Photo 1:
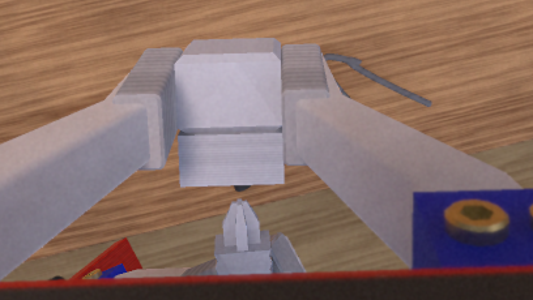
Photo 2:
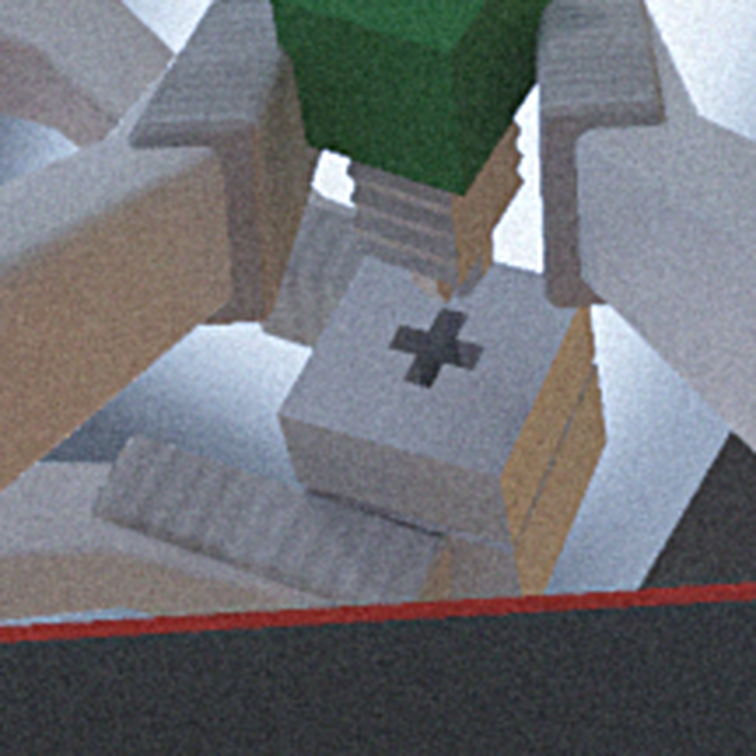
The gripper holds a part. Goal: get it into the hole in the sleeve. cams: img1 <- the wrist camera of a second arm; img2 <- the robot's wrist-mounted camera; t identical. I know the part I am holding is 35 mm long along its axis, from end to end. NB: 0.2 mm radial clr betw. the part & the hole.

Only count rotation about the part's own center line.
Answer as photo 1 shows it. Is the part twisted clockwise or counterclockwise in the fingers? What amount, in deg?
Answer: 26° counterclockwise
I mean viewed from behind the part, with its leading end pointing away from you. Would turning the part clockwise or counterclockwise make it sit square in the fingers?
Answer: Counterclockwise
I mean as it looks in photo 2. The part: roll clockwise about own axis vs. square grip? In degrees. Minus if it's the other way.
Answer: 26
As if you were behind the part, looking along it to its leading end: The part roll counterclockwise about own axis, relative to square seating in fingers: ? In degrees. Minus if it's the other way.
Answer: -26
